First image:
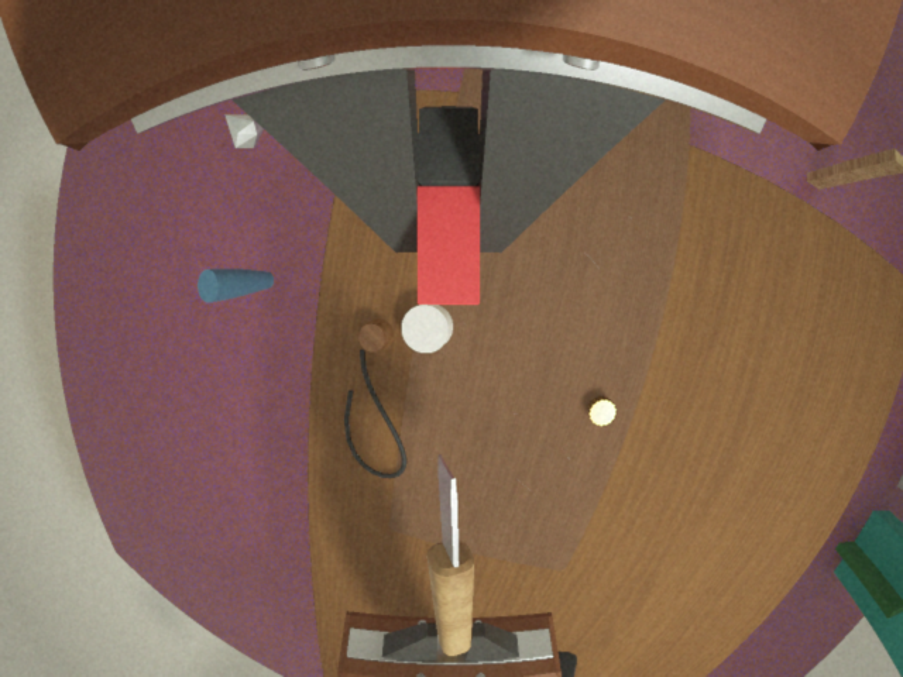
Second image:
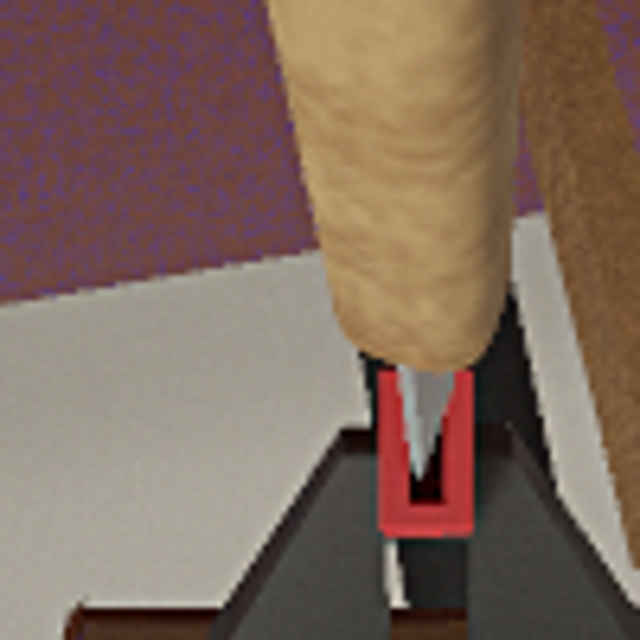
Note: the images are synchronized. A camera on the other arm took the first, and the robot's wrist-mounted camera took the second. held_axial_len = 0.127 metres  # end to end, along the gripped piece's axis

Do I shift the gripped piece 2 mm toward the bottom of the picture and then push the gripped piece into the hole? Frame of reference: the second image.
No. That move goes the wrong way. Swing the gripped piece's back end 12° toward the bottom of the picture, pivoting on its tip. Roll it 19° anticlockwise, as seen from its back end. Shift the gripped piece 2 mm toward the top of the picture. Then slide it straight in.
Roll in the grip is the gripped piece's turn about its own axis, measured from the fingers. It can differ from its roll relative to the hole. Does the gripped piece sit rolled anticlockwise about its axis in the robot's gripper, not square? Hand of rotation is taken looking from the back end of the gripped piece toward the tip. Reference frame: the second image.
No
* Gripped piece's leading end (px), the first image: (446, 466)
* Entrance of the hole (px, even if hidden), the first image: (448, 302)
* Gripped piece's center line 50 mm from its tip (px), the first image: (450, 568)
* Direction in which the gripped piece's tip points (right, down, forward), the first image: [-0.03, -0.92, -0.39]
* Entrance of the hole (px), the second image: (427, 448)
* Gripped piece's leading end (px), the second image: (434, 432)
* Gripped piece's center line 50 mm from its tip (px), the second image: (420, 256)
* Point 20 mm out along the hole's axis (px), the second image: (427, 435)
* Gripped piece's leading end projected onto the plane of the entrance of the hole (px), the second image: (432, 461)
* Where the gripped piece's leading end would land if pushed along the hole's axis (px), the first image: (445, 302)
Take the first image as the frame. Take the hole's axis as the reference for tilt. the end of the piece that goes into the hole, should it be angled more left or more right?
right
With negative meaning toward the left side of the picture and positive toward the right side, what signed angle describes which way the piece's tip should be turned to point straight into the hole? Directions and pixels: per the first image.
+2°
